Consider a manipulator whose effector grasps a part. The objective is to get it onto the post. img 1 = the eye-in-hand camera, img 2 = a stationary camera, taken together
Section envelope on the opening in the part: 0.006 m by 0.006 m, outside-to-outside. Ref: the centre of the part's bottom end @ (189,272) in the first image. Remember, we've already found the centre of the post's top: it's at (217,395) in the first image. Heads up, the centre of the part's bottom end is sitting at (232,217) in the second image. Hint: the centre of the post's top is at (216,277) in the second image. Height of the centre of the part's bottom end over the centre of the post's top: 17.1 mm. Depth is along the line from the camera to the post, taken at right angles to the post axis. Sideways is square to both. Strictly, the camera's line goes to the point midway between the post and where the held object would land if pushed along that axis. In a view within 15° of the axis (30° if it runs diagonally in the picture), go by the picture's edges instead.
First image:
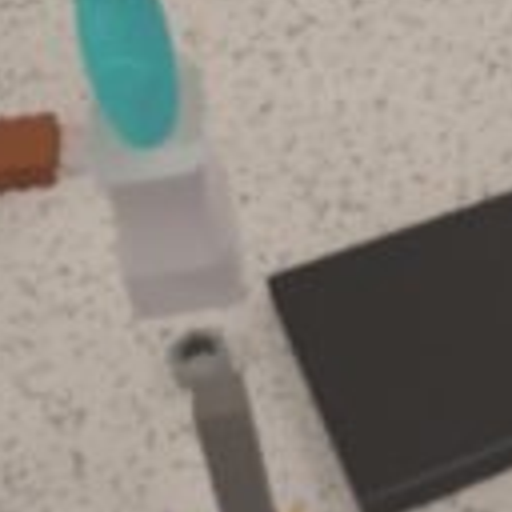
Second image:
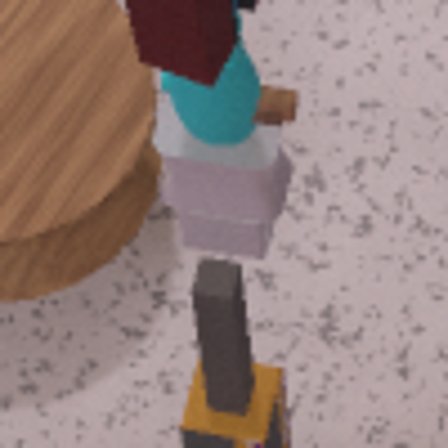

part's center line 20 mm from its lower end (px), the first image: (153,140)
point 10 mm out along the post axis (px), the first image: (203,338)
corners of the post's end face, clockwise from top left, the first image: (192,378), (242,371), (243,411), (192,419)
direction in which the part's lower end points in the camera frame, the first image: [0.00, 0.74, 0.67]
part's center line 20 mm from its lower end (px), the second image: (221,138)
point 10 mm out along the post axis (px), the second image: (211,241)
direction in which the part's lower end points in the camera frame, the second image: [0.01, 0.50, 0.87]
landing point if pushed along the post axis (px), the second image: (240,280)
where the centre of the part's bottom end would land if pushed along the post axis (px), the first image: (215,371)

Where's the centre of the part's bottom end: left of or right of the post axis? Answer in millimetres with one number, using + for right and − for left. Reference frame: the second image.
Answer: 3

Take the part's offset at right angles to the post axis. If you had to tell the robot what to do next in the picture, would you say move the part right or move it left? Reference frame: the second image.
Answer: I'd say move it left.

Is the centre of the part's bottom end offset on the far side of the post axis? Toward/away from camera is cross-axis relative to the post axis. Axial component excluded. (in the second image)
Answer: no

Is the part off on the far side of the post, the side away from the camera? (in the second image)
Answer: No

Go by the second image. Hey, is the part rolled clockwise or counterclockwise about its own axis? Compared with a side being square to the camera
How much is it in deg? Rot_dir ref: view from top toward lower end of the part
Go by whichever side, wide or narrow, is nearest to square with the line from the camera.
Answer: 19 degrees clockwise

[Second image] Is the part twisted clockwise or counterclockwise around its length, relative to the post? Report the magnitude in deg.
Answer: 1 degree counterclockwise
